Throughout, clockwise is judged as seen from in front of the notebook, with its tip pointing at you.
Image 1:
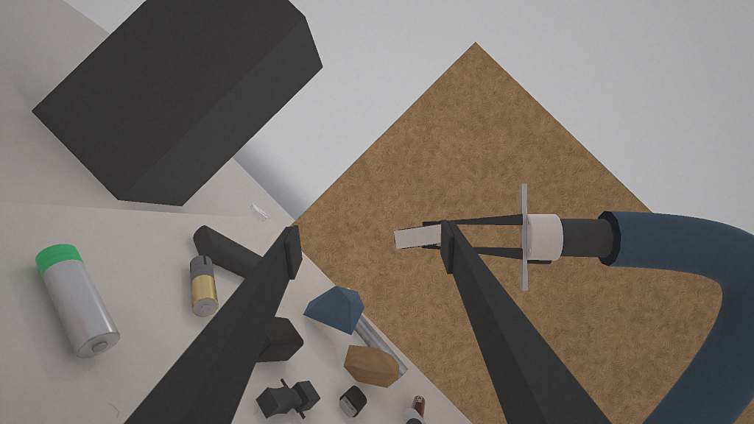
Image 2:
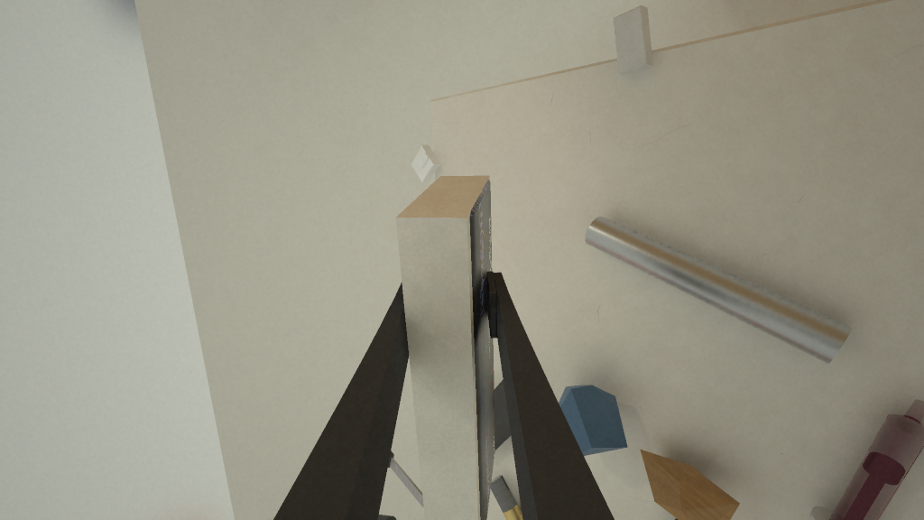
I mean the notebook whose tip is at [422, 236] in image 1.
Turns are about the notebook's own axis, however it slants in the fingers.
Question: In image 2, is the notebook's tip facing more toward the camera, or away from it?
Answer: away

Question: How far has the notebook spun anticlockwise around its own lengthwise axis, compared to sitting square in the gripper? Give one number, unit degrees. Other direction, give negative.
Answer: 9

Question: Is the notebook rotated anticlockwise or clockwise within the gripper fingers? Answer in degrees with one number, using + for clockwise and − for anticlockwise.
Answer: -9

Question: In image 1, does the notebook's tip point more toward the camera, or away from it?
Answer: toward
